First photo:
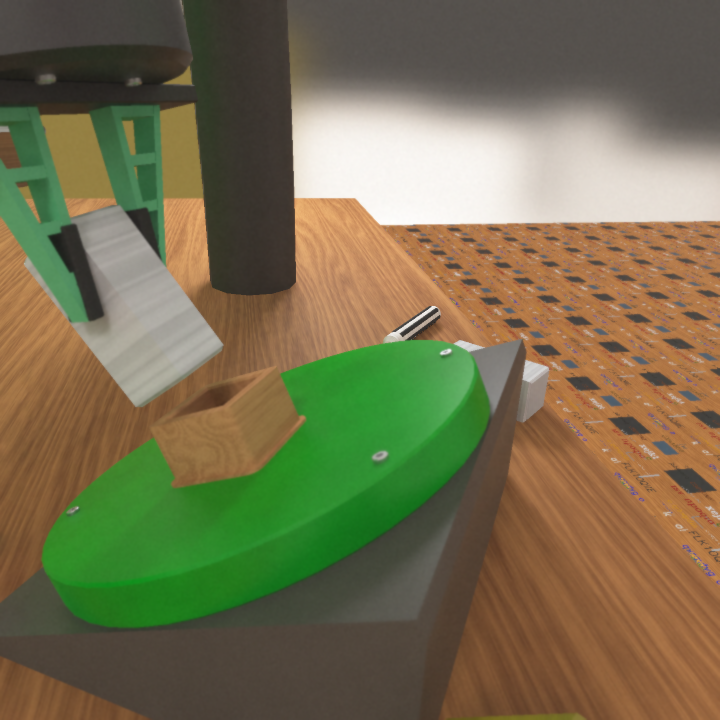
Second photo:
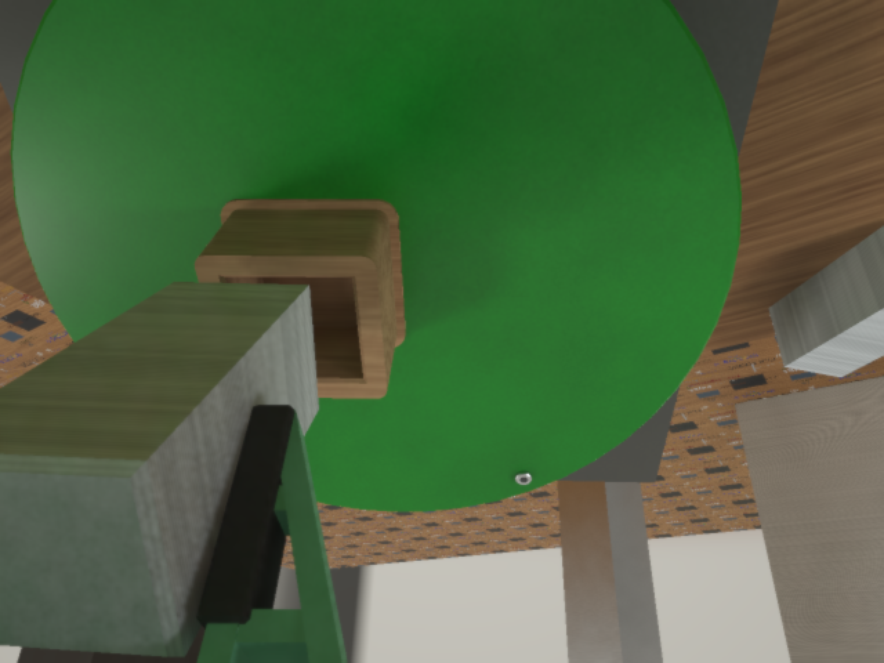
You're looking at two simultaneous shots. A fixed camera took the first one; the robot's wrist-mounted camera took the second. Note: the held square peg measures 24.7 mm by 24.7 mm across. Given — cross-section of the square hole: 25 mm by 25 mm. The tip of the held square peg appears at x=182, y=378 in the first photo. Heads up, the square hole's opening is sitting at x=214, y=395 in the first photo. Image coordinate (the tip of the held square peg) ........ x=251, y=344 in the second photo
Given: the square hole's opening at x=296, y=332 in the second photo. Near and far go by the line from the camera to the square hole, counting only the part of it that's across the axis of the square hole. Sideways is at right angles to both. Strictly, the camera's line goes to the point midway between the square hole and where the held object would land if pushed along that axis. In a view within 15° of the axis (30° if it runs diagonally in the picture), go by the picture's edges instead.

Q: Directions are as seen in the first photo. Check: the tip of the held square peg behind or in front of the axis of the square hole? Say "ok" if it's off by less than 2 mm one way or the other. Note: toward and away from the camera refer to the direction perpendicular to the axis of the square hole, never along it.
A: ok

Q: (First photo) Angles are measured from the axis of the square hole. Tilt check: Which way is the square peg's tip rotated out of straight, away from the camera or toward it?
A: The tip is rotated 8.0° toward the camera.

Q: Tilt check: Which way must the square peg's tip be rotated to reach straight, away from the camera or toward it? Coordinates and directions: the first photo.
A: The tip must be rotated 8.0° away from the camera.

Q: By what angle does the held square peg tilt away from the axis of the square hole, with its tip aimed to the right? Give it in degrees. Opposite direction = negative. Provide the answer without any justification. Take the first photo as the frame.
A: 11.2

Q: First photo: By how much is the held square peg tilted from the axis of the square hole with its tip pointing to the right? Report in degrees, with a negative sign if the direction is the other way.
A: 11.2
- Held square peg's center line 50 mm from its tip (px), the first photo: x=87, y=253
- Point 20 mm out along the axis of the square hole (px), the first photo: x=189, y=343
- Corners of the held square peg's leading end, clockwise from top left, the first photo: x=142, y=406, x=182, y=377, x=221, y=350, x=183, y=379
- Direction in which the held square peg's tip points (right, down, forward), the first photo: [0.57, 0.81, 0.16]
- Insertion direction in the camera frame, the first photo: [0.36, 0.90, 0.25]
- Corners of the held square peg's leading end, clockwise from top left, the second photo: x=184, y=286, x=305, y=289, x=314, y=400, x=201, y=396
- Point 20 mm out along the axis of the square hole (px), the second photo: x=270, y=396
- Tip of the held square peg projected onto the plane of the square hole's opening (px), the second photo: x=266, y=314
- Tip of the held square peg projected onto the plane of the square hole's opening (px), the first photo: x=196, y=405
